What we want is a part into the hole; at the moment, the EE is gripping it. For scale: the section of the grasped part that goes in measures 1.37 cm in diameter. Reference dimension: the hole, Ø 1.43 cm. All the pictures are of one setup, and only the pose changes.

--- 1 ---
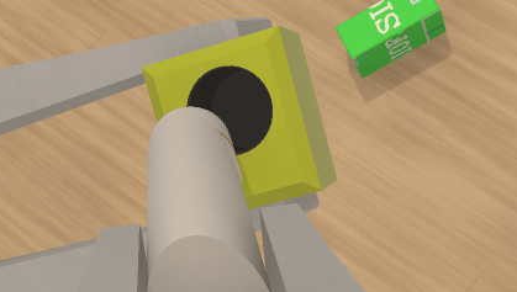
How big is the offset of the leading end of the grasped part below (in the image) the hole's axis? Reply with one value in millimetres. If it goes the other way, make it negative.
6
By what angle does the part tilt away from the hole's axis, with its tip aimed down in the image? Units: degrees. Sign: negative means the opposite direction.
-13
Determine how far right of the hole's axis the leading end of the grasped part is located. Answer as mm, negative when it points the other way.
-6
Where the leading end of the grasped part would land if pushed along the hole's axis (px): (196, 145)
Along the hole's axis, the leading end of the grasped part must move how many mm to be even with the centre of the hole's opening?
Hard to tell from nearly end-on: probably 0 to 17 mm. A look from the side would settle it.

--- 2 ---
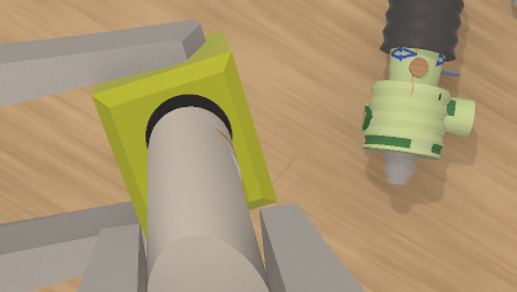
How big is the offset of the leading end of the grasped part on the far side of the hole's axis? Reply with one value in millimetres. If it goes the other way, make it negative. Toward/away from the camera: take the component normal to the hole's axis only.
0
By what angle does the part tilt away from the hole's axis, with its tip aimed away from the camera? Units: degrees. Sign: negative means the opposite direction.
0
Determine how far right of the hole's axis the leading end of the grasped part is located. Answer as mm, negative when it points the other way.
0
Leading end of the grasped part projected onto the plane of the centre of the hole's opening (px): (189, 137)
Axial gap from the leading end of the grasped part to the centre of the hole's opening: 6 mm

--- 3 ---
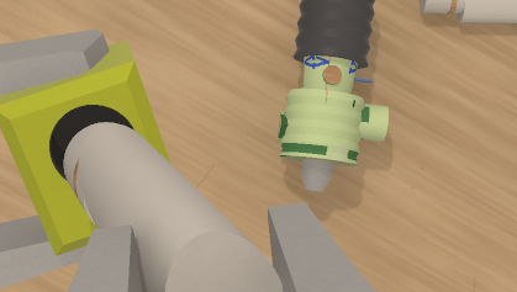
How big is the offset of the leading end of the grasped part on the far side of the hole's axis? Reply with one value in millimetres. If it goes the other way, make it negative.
1
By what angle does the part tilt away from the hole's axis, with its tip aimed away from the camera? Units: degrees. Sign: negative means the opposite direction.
1
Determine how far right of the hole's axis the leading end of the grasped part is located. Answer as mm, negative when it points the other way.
1
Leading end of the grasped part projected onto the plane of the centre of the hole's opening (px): (103, 152)
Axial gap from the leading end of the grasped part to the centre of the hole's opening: 7 mm

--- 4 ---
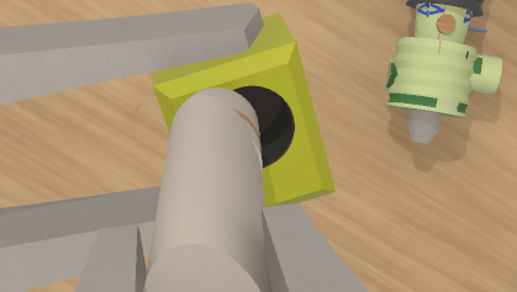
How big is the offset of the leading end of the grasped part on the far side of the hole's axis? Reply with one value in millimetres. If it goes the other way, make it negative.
-3
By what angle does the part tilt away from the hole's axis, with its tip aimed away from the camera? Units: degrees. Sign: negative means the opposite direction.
2
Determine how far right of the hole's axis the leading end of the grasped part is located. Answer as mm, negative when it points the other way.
-5
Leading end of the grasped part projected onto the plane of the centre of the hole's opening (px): (216, 122)
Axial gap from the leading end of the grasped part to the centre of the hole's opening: 3 mm

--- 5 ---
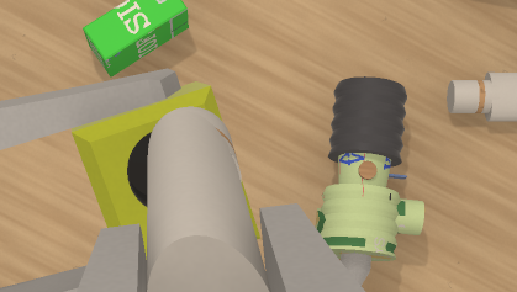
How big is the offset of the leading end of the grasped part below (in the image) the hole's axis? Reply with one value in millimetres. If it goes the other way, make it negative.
-5
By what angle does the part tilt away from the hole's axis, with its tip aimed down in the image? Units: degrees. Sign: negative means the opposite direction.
-10
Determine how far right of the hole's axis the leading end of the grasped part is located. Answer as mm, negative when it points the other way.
3
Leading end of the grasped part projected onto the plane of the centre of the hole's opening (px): (188, 144)
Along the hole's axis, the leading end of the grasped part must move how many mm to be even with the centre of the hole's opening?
Hard to tell from nearly end-on: probably 0 to 17 mm. A look from the side would settle it.

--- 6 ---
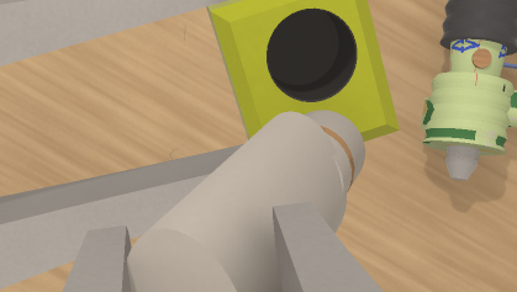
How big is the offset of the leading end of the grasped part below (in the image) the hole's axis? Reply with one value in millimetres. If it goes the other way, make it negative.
15
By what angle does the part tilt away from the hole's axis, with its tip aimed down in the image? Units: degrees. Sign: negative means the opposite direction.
-3
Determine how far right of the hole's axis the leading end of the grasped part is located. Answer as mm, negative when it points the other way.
2
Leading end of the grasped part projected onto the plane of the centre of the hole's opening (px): (322, 146)
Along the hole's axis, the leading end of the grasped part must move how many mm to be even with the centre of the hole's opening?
Hard to tell from nearly end-on: probably 0 to 16 mm. A look from the side would settle it.

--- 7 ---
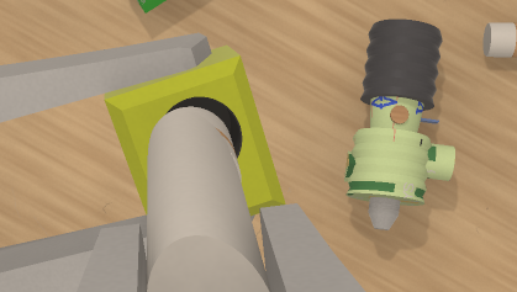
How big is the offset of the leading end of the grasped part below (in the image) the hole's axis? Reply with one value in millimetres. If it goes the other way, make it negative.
0
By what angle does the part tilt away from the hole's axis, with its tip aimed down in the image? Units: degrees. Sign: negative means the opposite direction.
-5
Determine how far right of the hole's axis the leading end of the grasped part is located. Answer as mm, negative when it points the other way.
-2
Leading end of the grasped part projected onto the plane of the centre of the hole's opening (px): (186, 137)
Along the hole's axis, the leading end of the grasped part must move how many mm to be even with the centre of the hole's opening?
Hard to tell from nearly end-on: probably 5 to 23 mm. A look from the side would settle it.

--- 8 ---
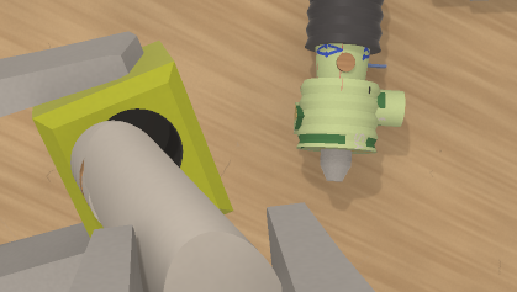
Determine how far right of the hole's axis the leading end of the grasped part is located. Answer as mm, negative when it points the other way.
-4
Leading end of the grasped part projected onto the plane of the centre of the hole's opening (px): (111, 158)
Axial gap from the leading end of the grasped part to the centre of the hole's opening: 1 mm
